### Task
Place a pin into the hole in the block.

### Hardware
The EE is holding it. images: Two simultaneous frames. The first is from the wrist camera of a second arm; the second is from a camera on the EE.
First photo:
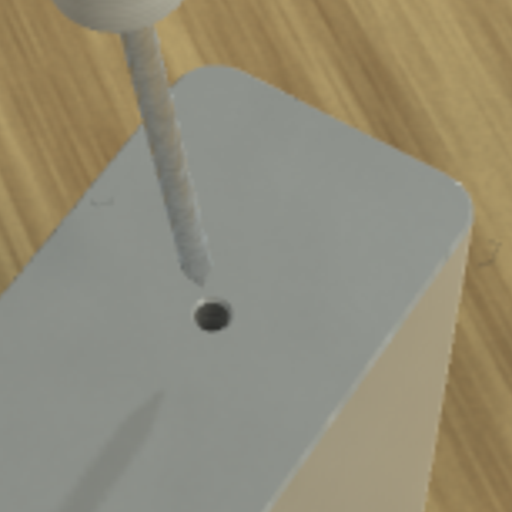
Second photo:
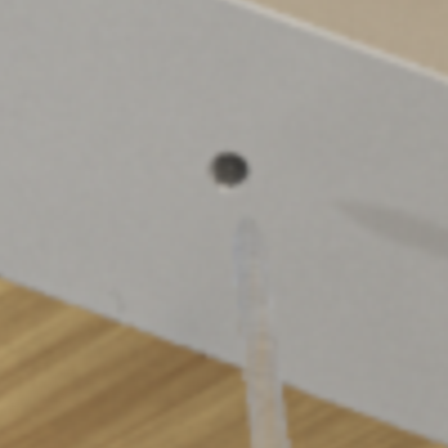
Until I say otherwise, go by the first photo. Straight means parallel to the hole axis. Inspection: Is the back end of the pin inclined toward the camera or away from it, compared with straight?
The back end is inclined 8° toward the camera.
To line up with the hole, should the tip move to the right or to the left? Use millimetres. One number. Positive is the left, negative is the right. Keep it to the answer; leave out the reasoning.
-0.8
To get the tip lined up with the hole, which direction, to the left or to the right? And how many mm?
0.8 mm right
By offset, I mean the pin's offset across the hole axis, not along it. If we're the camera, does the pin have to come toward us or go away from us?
away from us
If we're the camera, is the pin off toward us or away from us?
toward us
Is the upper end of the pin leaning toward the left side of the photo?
Yes
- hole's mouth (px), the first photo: [211, 314]
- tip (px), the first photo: [201, 285]
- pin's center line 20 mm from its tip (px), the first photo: [166, 147]
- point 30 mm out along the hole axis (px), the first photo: [219, 52]
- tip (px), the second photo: [246, 216]
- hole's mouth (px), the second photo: [229, 172]
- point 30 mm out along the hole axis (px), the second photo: [170, 370]
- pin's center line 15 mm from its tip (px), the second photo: [258, 334]
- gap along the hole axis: 6.3 mm
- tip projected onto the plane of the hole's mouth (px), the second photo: [256, 179]
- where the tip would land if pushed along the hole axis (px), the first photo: [200, 334]
